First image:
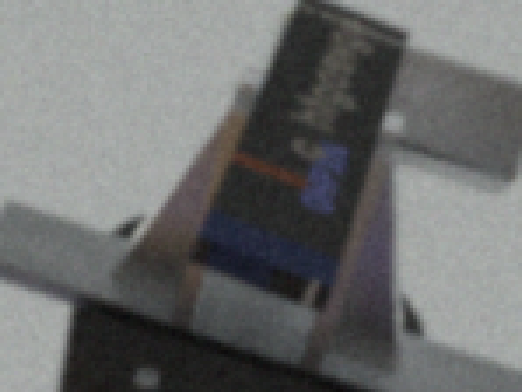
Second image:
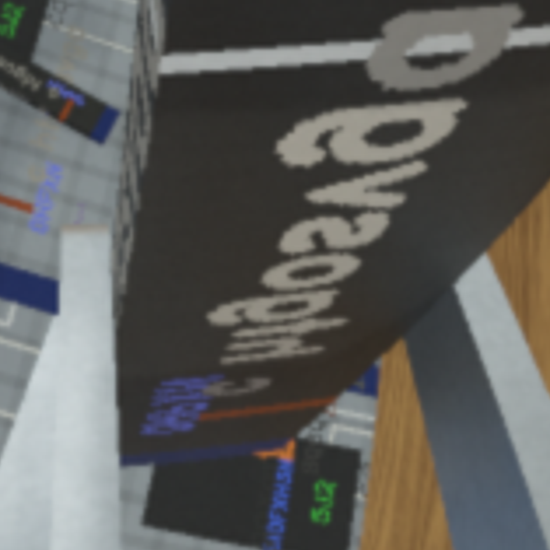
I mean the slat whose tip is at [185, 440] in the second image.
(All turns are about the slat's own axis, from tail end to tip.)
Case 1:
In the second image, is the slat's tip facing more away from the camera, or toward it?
away
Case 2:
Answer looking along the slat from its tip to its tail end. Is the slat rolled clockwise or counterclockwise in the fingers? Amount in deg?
clockwise, 4.0°
